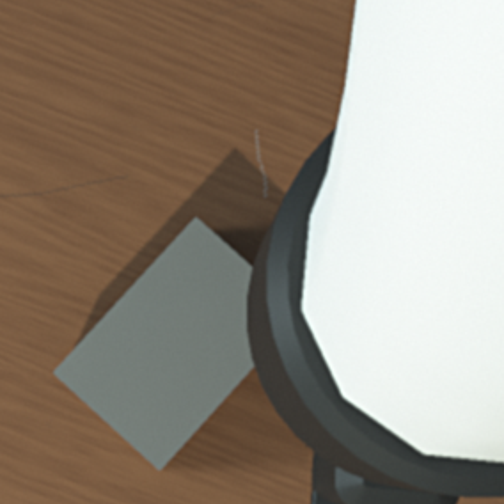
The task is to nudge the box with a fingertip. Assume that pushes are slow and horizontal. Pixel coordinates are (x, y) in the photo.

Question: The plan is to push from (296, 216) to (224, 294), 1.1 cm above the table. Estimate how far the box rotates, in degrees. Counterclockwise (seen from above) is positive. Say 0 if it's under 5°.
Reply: 0
